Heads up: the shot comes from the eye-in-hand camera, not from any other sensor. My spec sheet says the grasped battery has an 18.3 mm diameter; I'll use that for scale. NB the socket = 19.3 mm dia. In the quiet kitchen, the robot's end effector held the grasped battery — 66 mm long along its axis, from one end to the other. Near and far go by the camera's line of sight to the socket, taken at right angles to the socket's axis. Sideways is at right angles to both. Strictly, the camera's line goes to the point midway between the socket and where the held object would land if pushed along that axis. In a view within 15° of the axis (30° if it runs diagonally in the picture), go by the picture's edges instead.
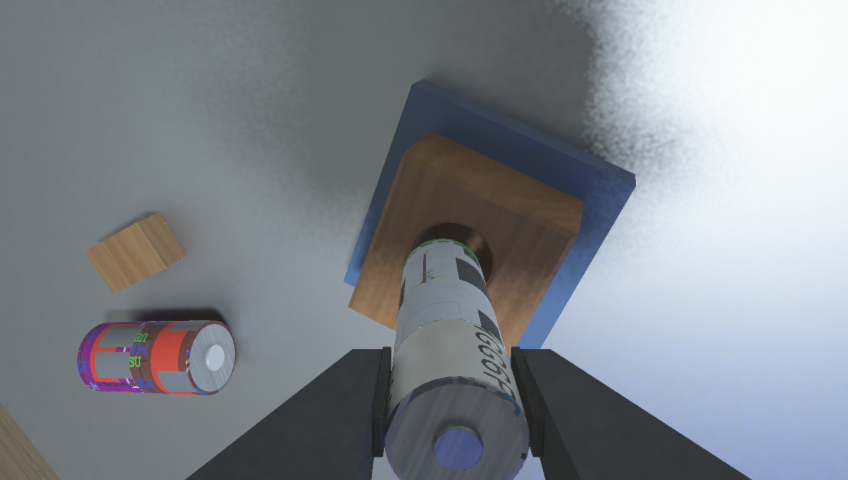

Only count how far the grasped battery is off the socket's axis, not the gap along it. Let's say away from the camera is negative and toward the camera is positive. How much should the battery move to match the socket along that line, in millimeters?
+1.5 mm
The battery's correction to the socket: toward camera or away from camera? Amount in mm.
Toward camera, 1.5 mm.
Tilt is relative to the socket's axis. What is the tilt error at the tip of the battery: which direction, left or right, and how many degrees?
Left, 11°
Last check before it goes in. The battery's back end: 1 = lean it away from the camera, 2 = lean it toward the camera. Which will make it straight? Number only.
1
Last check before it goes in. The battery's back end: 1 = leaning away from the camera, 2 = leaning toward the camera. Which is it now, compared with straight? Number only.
2
